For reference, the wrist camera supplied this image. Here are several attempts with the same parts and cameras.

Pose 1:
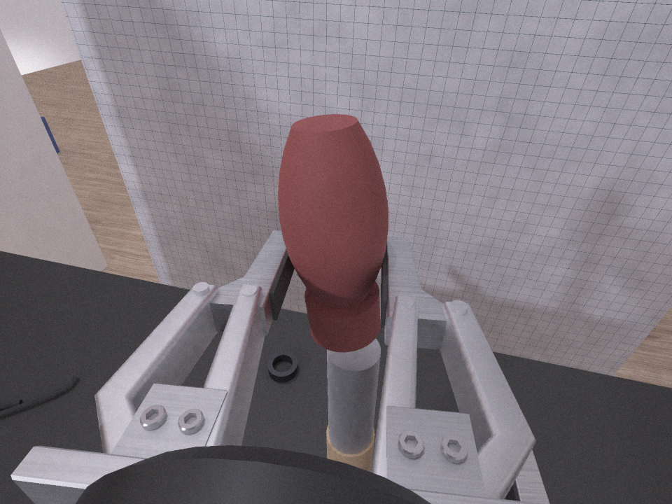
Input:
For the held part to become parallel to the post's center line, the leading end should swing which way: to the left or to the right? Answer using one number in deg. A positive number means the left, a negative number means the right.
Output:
+5

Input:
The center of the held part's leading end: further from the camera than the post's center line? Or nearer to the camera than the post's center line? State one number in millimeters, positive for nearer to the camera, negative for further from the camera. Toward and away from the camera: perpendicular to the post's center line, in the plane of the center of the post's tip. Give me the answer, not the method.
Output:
+1.3
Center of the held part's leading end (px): (345, 325)

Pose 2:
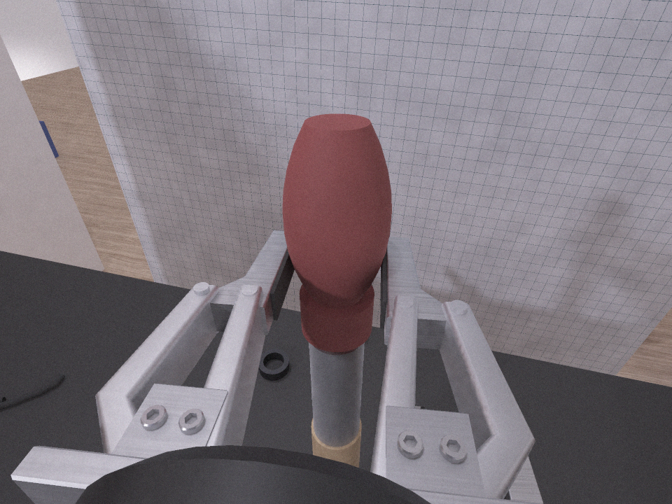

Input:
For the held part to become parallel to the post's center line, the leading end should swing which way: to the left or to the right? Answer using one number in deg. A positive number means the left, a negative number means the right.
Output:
0

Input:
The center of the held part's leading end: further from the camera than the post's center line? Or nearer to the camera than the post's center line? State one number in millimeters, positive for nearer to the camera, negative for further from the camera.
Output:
0.0
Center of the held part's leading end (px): (336, 325)

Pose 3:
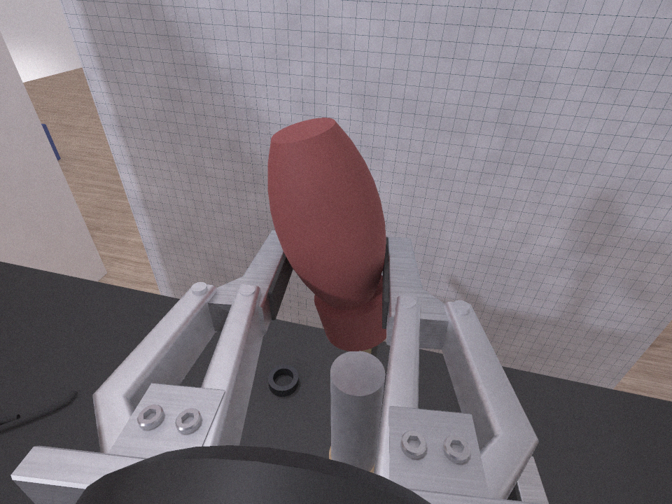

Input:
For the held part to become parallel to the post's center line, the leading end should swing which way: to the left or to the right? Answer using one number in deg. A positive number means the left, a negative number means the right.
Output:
+13

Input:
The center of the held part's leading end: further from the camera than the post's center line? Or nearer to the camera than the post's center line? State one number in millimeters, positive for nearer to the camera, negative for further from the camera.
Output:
-6.7
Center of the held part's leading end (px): (359, 323)

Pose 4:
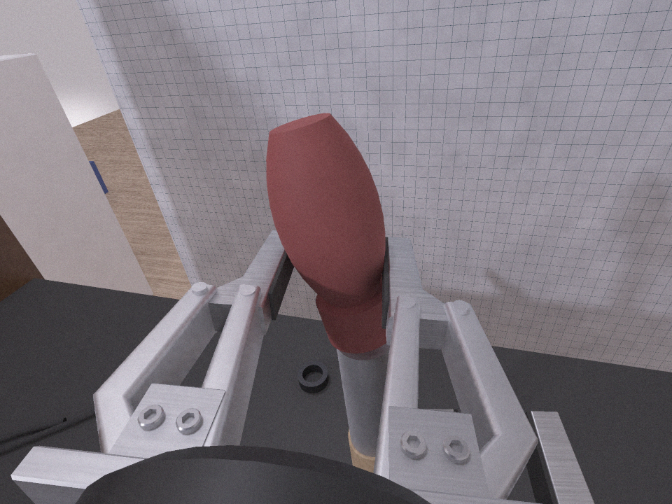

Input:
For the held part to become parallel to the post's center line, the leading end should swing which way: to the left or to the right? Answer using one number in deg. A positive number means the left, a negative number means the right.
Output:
+9

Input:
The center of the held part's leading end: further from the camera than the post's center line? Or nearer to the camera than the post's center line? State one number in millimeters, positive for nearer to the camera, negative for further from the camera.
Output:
-0.1
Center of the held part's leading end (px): (362, 327)

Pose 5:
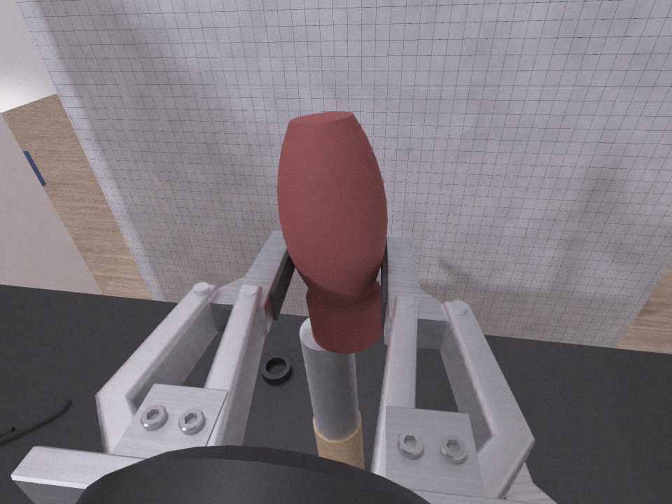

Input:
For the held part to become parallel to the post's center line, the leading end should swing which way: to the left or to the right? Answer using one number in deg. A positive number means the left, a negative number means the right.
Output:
+2

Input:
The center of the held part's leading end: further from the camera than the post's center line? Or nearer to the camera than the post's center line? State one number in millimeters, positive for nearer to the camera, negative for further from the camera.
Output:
+9.6
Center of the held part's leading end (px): (347, 328)

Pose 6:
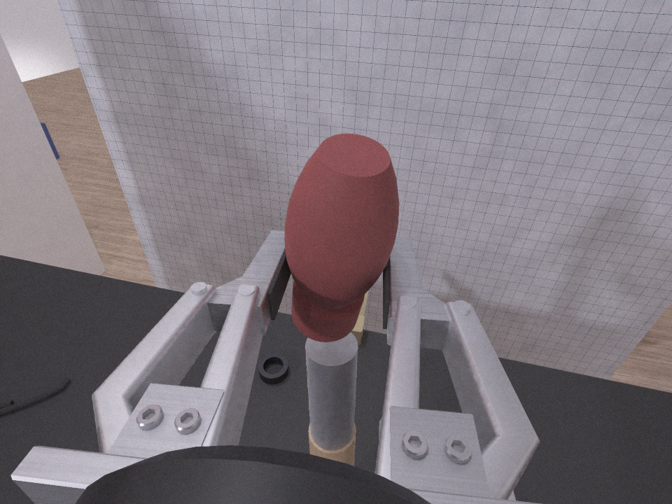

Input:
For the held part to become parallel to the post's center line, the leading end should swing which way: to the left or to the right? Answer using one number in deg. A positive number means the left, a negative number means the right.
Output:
-6

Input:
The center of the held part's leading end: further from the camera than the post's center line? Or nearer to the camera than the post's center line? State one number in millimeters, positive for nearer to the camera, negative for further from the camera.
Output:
-4.5
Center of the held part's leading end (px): (324, 311)
